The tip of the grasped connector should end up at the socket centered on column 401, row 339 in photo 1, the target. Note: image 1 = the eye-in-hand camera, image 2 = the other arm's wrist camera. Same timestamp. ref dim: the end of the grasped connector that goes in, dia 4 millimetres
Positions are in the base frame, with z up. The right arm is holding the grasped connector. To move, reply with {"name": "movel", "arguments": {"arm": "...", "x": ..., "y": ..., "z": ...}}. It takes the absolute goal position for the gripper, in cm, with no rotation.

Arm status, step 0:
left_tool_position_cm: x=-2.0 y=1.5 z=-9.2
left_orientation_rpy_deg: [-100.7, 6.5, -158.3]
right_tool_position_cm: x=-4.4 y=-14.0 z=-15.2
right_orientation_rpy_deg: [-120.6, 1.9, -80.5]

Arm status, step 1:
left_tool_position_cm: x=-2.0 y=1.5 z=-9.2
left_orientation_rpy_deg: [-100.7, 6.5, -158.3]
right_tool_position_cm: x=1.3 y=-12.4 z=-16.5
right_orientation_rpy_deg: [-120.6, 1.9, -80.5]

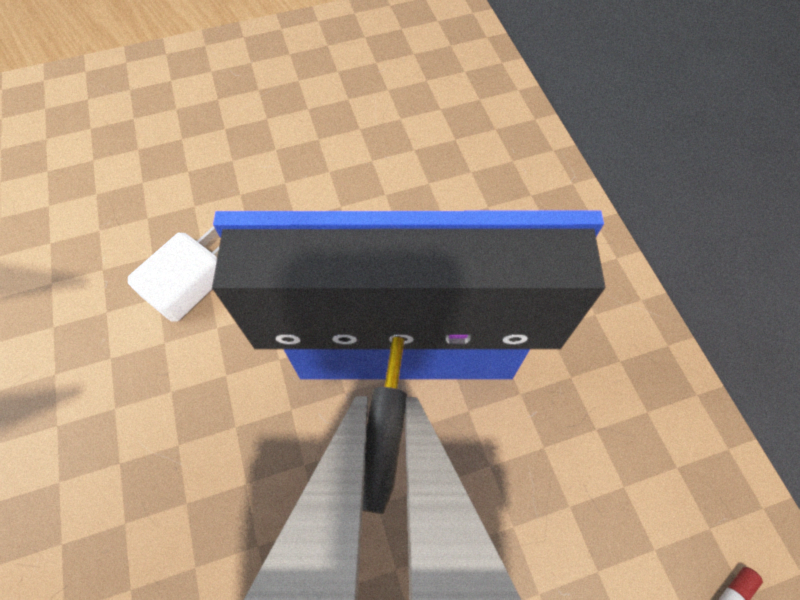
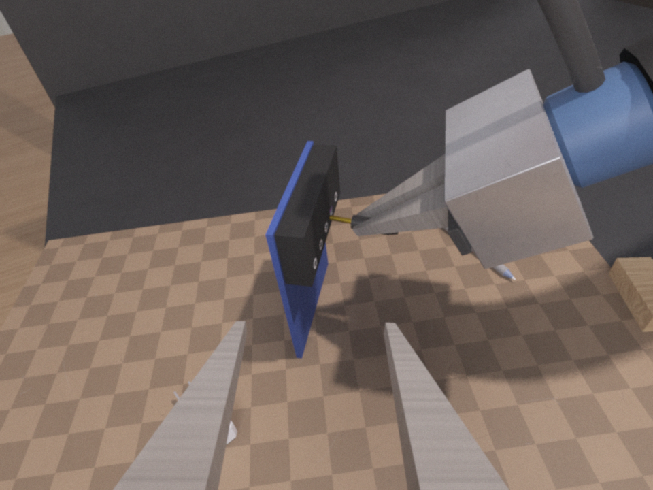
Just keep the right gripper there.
{"name": "movel", "arguments": {"arm": "right", "x": 1.3, "y": -12.4, "z": -16.5}}
